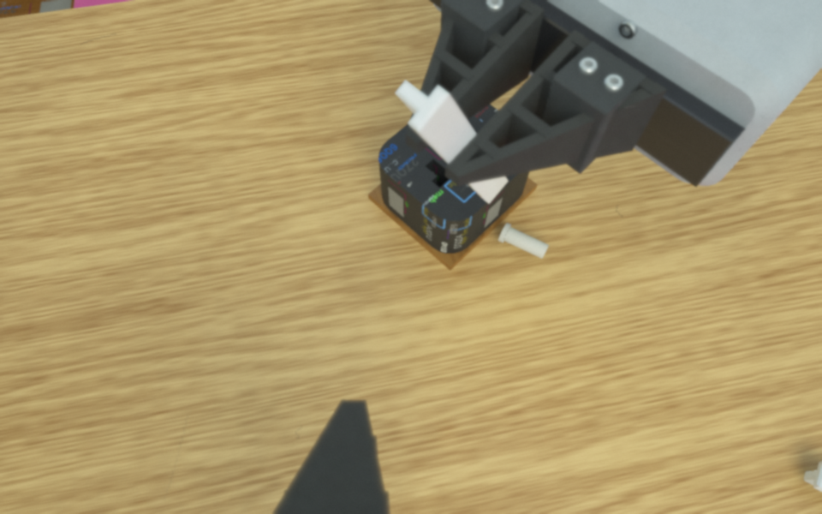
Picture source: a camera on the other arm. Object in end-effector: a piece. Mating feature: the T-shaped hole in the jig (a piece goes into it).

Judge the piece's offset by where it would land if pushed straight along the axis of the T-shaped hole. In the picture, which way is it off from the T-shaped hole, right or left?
right
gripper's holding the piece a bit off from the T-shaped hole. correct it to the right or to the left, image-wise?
to the left
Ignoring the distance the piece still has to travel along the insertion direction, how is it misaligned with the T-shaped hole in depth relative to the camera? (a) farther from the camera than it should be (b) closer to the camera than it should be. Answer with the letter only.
b
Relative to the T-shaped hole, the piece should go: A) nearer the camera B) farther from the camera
B
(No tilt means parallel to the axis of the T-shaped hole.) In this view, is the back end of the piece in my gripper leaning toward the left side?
Yes
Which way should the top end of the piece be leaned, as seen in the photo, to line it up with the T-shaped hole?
Right
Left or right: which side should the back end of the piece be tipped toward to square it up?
Right
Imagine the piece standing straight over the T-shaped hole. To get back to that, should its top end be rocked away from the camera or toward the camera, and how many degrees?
Away from the camera, 22 degrees.
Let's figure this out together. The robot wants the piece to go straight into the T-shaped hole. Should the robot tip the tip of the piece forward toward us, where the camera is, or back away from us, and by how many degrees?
Forward toward us, 22 degrees.
